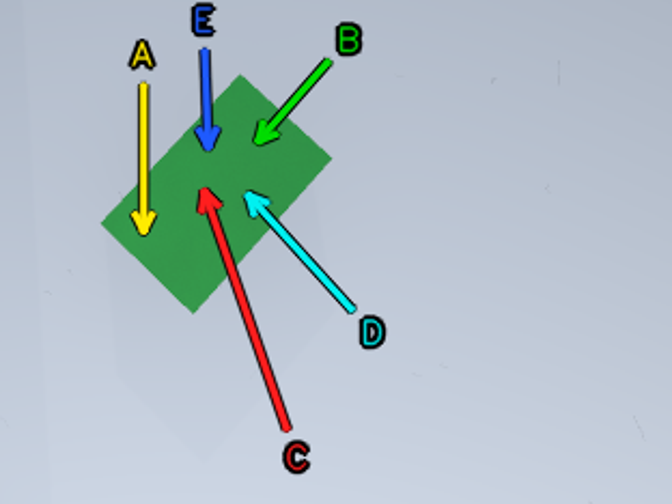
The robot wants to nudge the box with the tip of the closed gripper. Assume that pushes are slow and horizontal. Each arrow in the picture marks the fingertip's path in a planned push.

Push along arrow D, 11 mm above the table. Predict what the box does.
It slides, and turns counterclockwise by about 35° (seen from above).
